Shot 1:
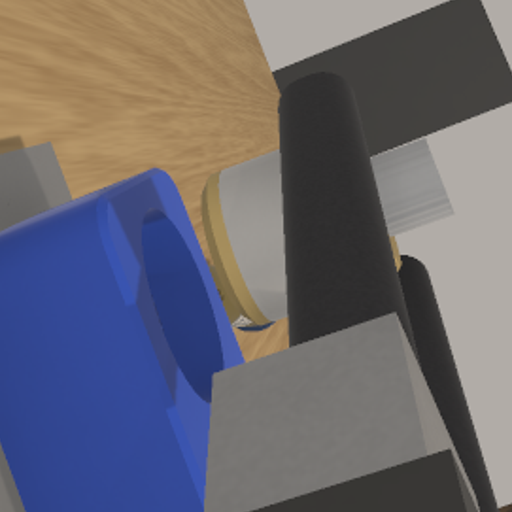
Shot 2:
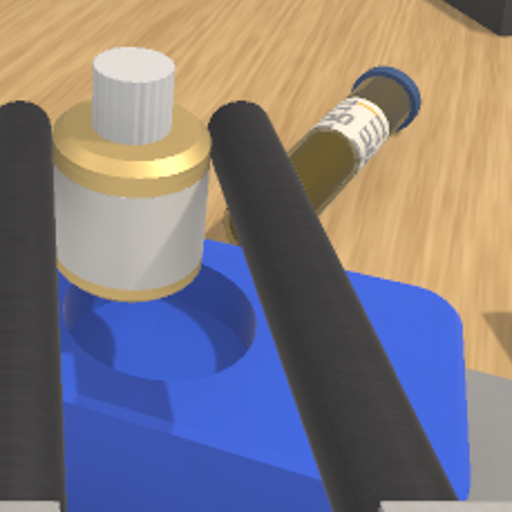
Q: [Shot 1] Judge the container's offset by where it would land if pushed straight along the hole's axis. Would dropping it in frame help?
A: Yes
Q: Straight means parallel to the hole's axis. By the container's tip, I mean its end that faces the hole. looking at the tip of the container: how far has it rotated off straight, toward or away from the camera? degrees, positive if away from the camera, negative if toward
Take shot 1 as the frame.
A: +2°
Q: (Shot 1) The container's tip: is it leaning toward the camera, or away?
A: away
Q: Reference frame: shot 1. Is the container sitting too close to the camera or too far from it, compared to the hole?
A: Too close
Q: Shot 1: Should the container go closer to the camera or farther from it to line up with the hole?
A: Farther
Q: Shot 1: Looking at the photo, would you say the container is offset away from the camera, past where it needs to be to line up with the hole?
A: No
